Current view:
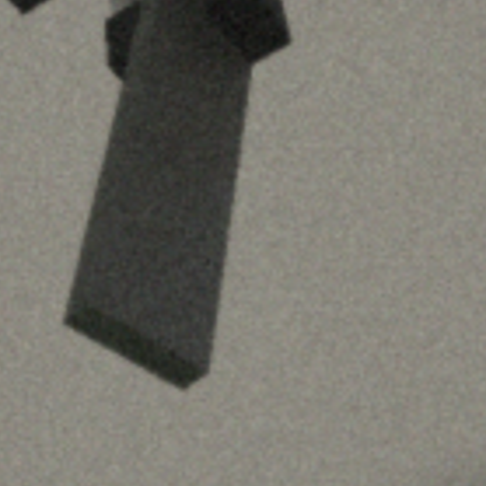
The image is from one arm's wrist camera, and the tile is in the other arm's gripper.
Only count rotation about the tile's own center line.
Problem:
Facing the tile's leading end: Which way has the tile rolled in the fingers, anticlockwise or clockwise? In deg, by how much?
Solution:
anticlockwise, 20°

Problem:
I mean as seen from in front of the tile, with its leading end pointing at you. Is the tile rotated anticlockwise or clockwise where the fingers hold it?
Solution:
anticlockwise
